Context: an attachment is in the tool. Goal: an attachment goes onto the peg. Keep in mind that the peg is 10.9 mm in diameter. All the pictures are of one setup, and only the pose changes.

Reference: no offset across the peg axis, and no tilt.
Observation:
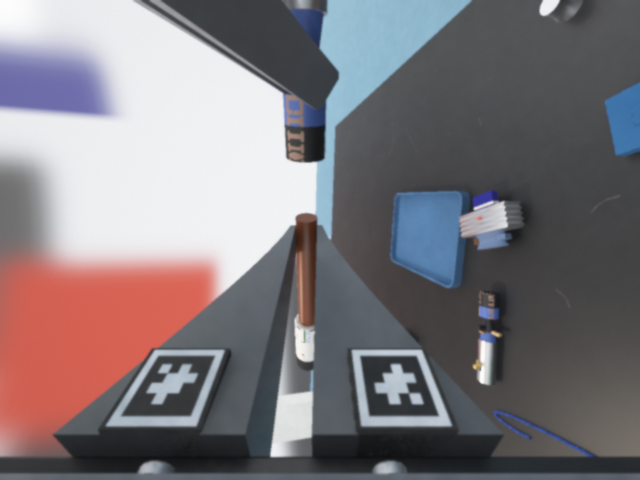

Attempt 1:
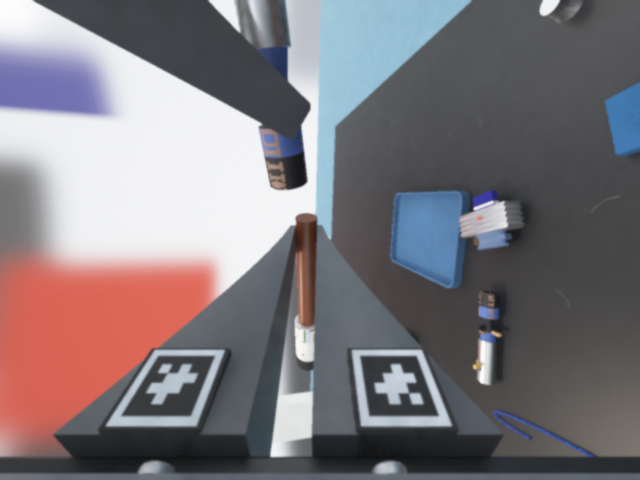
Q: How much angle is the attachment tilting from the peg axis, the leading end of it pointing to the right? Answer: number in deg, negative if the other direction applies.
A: +6.1

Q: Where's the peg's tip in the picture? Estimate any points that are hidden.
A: x=306, y=217

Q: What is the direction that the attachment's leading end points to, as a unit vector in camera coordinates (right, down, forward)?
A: [0.09, 0.84, 0.54]

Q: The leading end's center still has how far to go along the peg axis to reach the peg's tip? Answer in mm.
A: 18 mm

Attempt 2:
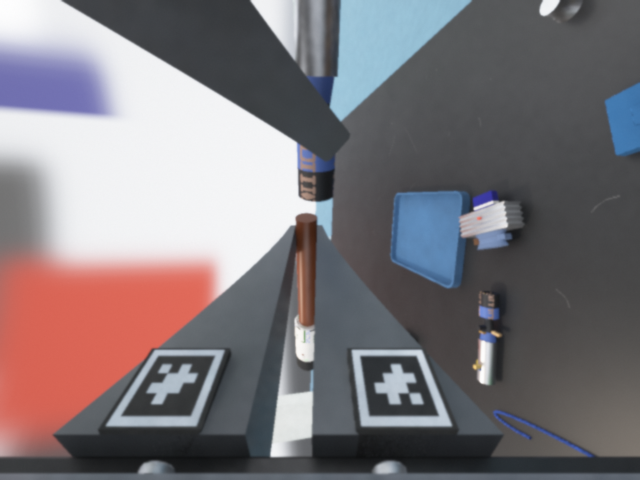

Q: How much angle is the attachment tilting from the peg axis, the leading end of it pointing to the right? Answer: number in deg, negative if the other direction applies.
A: 0.0

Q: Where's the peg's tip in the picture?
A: x=306, y=217

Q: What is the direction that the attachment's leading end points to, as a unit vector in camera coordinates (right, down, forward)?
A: [-0.01, 0.86, 0.51]

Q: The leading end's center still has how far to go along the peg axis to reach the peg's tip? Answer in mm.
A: 11 mm

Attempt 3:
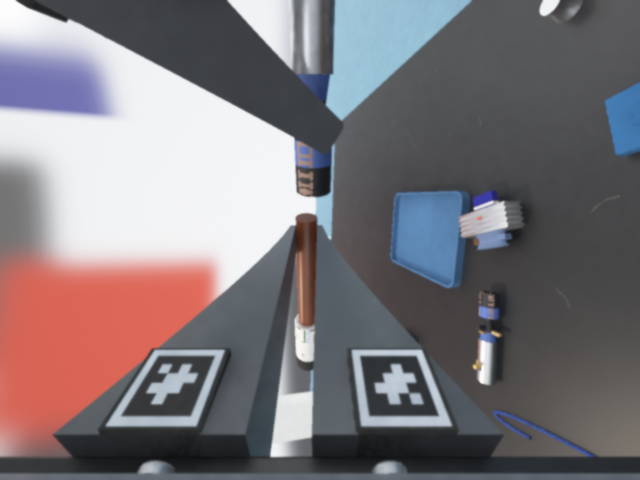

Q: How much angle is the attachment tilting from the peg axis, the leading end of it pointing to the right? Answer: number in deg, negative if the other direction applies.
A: +0.5

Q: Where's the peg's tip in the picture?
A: x=306, y=217

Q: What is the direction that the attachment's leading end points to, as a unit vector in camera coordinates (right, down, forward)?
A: [-0.01, 0.86, 0.52]

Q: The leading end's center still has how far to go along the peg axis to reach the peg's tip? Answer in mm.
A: 11 mm

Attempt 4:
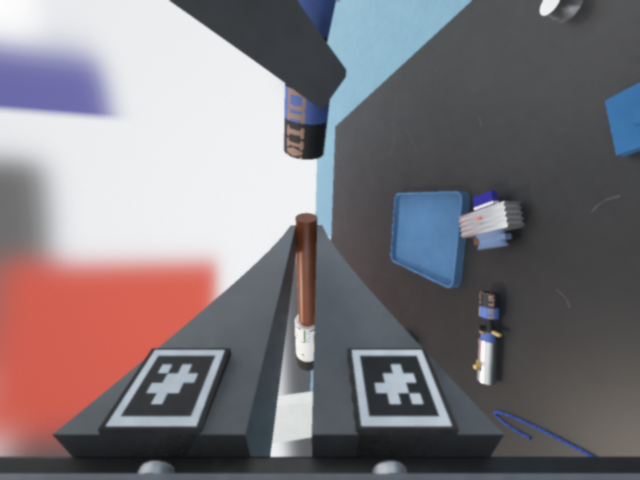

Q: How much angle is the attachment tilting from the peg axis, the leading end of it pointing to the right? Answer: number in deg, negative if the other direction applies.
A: -4.5

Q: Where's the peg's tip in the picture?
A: x=306, y=217

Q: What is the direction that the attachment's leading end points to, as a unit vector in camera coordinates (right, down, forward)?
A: [-0.10, 0.77, 0.63]

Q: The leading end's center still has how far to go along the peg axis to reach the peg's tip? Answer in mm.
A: 32 mm

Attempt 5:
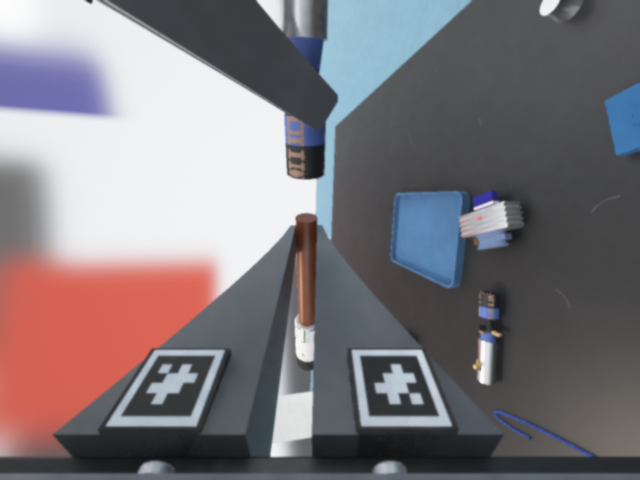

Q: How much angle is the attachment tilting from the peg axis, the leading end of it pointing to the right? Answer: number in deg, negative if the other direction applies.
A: -0.2

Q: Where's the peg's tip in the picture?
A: x=306, y=217

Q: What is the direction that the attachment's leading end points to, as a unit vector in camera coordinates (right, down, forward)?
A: [-0.02, 0.86, 0.51]

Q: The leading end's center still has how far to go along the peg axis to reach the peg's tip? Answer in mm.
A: 21 mm
